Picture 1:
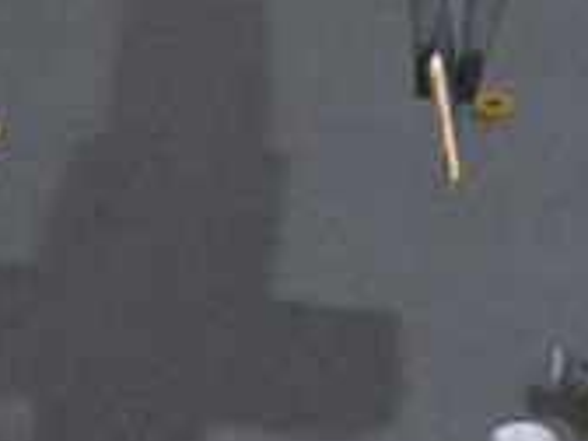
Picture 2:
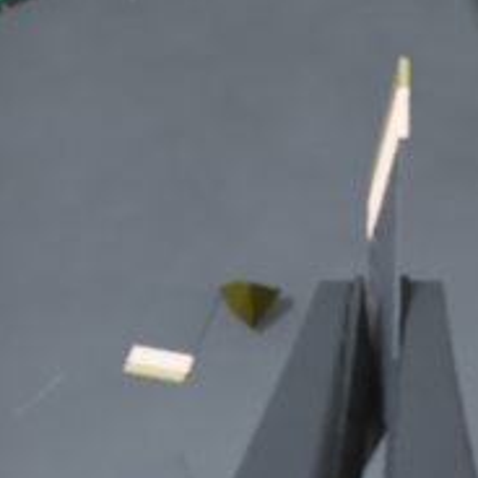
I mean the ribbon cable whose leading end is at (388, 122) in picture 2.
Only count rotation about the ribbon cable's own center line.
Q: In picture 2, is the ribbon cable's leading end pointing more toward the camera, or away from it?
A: away

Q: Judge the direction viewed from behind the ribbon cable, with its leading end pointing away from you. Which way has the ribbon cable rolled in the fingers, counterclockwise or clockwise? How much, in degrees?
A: clockwise, 14°
